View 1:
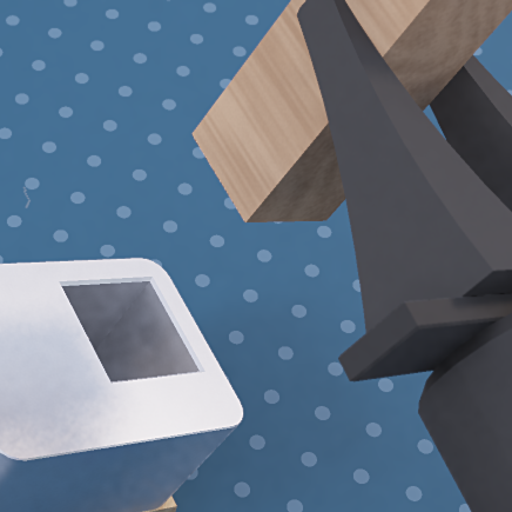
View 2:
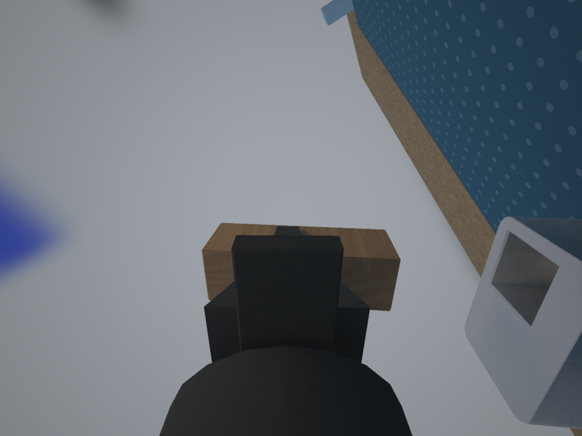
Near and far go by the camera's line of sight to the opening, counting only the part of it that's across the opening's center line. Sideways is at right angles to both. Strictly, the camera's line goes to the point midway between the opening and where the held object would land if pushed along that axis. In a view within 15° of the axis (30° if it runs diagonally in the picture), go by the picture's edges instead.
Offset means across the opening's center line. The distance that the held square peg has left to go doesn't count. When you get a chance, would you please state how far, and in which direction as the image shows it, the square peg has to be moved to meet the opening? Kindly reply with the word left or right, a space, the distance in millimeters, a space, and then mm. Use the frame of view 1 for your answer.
left 1 mm
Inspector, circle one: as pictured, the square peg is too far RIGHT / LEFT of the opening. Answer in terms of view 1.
Right
